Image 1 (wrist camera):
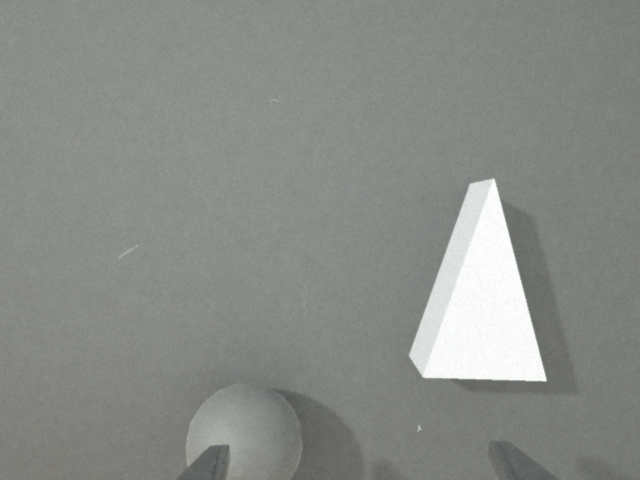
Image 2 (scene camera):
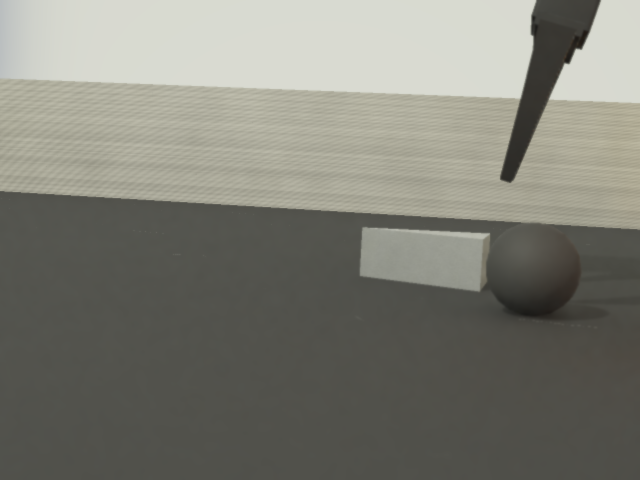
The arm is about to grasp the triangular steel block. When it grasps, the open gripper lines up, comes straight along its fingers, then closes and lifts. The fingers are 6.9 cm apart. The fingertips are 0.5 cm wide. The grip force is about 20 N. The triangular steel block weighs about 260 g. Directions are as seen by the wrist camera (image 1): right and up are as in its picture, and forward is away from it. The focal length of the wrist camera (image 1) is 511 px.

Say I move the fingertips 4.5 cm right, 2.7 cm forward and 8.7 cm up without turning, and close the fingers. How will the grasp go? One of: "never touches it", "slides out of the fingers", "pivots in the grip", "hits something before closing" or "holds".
never touches it

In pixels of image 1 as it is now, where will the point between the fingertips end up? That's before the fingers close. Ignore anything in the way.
(494, 143)

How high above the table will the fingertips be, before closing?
2.5 cm
